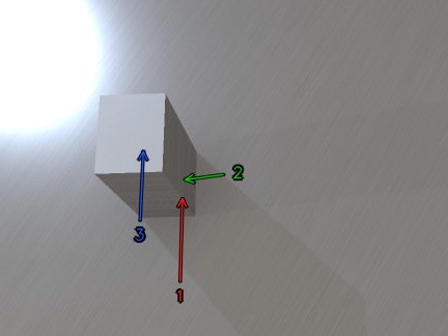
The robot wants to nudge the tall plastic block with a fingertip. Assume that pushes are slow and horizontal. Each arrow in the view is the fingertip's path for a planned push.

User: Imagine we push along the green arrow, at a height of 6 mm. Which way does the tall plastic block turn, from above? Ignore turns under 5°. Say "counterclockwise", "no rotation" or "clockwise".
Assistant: no rotation
